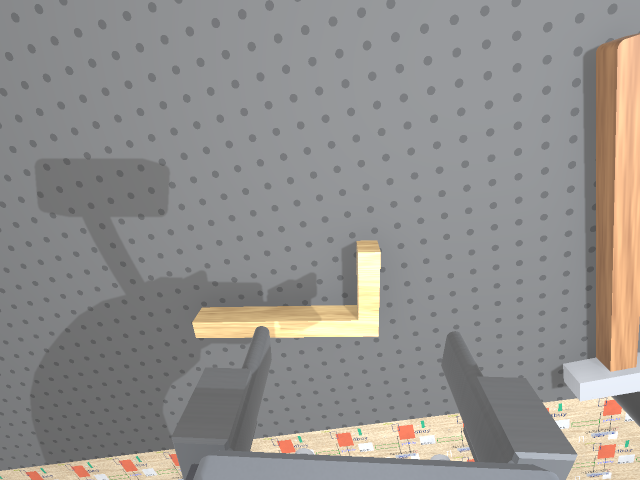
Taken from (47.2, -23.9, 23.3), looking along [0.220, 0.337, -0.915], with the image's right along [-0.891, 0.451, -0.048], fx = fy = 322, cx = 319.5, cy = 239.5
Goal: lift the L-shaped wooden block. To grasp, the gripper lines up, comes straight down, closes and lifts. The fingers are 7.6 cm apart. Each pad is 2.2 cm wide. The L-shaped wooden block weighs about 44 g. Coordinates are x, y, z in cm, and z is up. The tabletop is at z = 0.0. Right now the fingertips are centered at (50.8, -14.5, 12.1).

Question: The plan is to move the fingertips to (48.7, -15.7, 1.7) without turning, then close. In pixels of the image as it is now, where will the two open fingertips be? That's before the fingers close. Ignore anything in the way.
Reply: (315, 222) and (422, 223)

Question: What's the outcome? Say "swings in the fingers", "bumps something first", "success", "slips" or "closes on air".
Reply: closes on air

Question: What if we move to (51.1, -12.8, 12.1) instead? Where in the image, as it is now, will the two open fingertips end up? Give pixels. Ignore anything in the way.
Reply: (283, 372) and (448, 378)

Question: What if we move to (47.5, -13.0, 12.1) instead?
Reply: (353, 343) and (530, 349)

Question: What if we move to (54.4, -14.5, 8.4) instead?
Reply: (230, 320) and (362, 323)

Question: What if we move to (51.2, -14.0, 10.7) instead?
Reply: (275, 334) and (431, 339)
